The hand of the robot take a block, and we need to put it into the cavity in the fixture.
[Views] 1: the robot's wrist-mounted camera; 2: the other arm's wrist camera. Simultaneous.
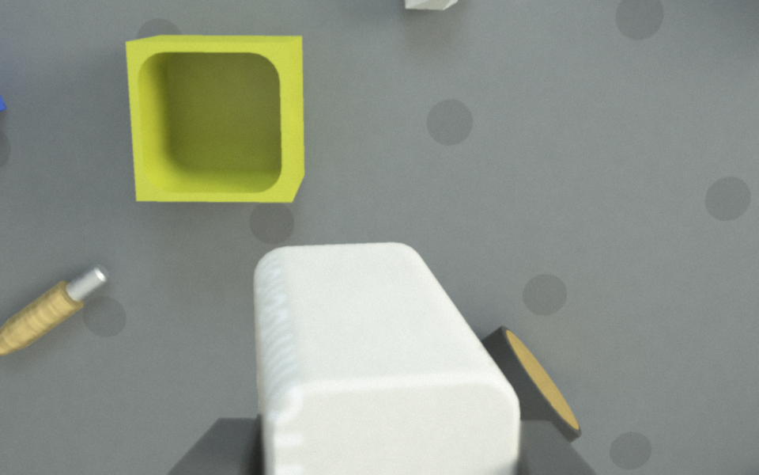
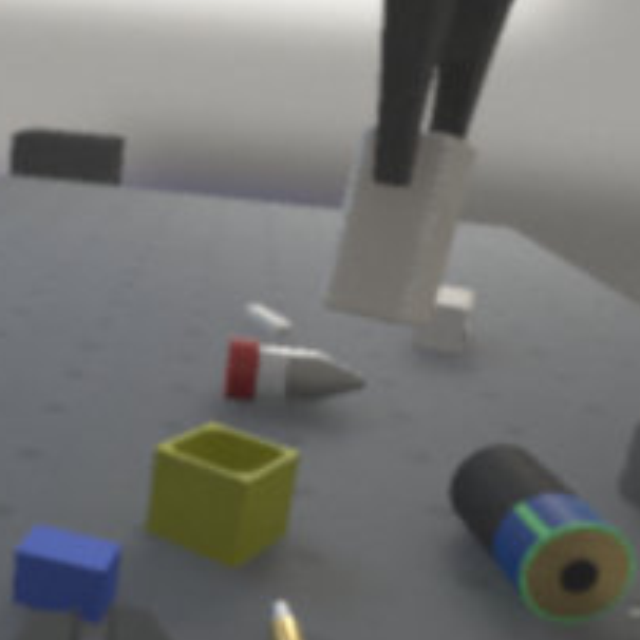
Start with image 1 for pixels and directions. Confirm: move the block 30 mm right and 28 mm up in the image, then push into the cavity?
Not yet. That move goes the wrong way. Swing the block's rear end 10° left, pivoting on its tip. Move the block 30 mm left and 28 mm up in the image. Then guide it straight in.
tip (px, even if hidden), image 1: (339, 324)
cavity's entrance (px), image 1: (210, 123)
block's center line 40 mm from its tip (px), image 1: (375, 433)
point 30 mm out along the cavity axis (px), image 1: (179, 147)
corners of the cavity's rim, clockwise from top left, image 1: (135, 51), (279, 52), (282, 193), (144, 192)
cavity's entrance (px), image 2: (228, 450)
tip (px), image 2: (373, 315)
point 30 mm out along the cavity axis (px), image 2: (241, 362)
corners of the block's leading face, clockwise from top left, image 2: (316, 305), (350, 307), (430, 326), (400, 325)
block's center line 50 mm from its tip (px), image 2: (416, 154)
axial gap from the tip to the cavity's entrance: 47 mm
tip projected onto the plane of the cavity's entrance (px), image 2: (347, 452)
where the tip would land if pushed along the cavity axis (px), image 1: (350, 249)

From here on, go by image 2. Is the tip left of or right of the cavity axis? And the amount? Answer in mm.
right, 38 mm

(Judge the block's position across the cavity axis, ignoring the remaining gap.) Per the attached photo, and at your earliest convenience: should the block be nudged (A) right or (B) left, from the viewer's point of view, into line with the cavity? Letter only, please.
B
